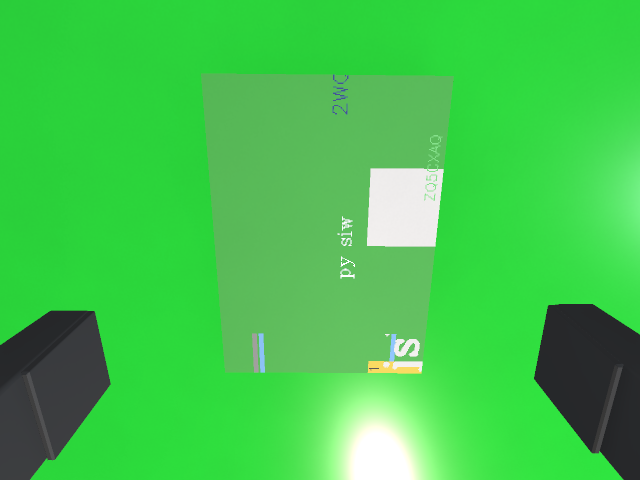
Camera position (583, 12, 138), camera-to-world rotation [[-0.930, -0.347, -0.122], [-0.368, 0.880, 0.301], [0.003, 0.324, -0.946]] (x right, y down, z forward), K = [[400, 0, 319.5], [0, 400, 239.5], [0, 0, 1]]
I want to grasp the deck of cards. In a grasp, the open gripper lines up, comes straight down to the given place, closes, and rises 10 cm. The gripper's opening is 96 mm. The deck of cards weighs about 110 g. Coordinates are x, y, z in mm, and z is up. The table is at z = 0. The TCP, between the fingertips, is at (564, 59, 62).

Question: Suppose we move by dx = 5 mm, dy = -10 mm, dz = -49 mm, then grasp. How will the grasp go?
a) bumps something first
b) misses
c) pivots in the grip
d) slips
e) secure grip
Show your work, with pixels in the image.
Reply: Open fingertips: (171, 231) and (463, 227)
Their height above the table: 13 mm
Way in: clear.
The fingers overlap it by 7 mm from their tips.
Width at the pads: 69 mm
Once gripped, the pads press on it head-on.
Weight: about 110 g
Center of mass: (324, 232), 2 mm horizontally from the middle of where it's gripped
The pads can hold that.
Answer: e

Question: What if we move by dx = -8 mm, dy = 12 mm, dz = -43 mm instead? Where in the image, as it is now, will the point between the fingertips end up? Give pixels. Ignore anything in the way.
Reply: (328, 307)

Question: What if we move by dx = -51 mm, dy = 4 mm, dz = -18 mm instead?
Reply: (482, 377)
